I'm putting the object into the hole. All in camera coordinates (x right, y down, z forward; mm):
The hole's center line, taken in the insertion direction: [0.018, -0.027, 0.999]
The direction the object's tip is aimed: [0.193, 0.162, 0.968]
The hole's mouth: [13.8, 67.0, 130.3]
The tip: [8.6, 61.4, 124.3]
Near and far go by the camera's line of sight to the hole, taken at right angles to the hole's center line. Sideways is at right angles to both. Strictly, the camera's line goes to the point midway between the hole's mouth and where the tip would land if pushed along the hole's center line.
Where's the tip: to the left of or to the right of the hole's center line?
left

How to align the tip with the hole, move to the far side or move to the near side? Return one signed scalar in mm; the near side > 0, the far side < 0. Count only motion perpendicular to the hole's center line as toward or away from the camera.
-6.4

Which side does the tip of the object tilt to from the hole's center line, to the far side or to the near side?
far side

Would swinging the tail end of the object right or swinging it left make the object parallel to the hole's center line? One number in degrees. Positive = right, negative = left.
+9
